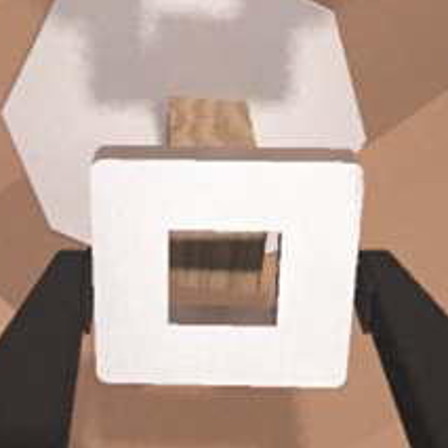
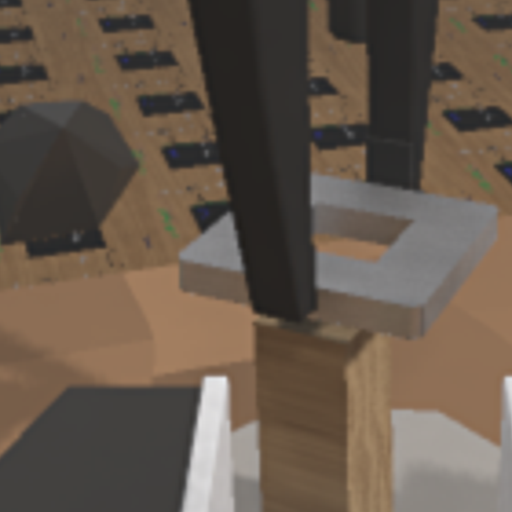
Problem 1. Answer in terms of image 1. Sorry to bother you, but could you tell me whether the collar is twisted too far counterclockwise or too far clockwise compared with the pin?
Counterclockwise
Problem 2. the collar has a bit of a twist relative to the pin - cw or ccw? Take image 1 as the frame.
ccw
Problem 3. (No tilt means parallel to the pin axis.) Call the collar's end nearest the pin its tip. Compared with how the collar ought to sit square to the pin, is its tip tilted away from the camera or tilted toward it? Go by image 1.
Away from the camera
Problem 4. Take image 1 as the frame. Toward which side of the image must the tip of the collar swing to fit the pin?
Left
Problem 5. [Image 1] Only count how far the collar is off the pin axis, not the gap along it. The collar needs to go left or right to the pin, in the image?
Left
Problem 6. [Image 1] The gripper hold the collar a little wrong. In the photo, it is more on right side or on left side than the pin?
Right side
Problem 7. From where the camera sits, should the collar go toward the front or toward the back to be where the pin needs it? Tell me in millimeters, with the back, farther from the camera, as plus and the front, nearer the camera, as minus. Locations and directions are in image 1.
+5 mm
